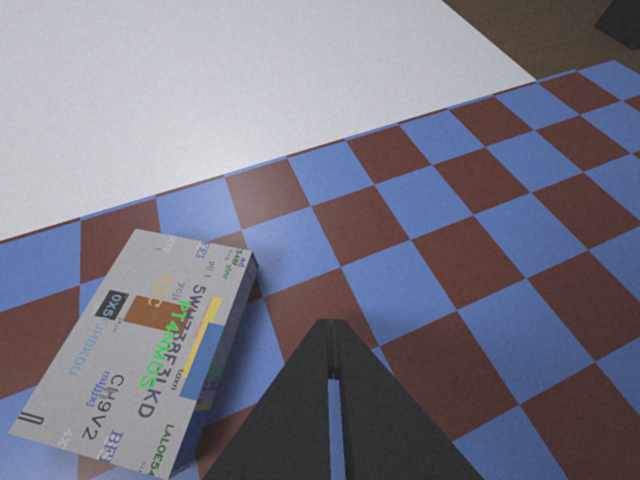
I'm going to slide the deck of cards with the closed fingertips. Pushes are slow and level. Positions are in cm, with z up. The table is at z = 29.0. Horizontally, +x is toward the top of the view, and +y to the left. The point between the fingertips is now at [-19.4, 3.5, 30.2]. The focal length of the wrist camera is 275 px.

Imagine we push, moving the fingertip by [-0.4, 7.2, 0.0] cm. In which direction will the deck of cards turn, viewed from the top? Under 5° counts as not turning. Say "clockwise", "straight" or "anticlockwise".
straight

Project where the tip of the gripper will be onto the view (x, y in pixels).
[160, 332]

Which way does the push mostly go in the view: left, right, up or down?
left

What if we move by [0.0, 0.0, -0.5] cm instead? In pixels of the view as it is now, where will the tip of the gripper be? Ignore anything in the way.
[330, 325]
